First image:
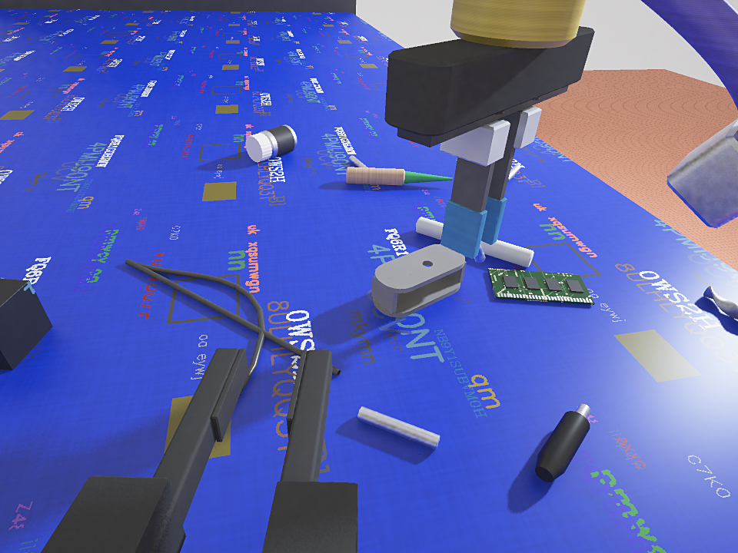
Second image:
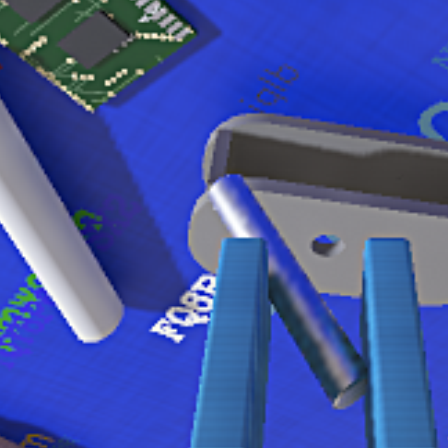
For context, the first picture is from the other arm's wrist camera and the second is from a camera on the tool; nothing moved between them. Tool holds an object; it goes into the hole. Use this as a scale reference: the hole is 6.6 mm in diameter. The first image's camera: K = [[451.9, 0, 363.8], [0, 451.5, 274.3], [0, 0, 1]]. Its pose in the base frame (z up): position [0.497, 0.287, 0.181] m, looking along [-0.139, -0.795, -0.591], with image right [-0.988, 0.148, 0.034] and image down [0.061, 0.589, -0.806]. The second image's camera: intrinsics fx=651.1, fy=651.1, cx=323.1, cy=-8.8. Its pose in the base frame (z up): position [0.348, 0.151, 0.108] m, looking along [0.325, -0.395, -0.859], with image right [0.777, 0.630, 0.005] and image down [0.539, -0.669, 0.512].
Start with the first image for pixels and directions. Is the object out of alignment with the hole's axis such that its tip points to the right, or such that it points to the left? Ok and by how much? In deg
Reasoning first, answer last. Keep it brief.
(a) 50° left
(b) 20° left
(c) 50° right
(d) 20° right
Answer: Tip at [480, 258]
10 mm back along its center line: [476, 249]
If it were straight, that would be at [483, 244]
The difference has a component of 5.9 px to the left
At about 1.74 px/mm, that's 5.9 / 1.74 = 3.4 mm
Its tail end leans asin(3.4 / 10) = 20° that way, so its tip points to the right
So: d
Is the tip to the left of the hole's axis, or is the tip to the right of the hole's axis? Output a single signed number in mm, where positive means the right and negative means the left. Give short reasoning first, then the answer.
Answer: Tip at [480, 258], hole at [427, 263]
Gap along the axis ≈ 7.7 mm
Pushed straight in, it lands at [477, 268]
Its miss has a component of 50.2 px to the right
Scale that way ≈ 1.65 px/mm
Offset = 50.2 / 1.65 = 30.4 mm
So: 30.4
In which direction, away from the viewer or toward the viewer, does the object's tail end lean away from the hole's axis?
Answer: toward
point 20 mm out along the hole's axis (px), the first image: [431, 236]
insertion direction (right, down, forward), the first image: [-0.03, 0.81, 0.59]
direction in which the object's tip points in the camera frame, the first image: [0.41, 0.49, 0.77]
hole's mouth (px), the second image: [327, 245]
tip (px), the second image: [225, 186]
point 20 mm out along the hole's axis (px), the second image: [328, 343]
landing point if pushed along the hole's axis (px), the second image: [230, 153]
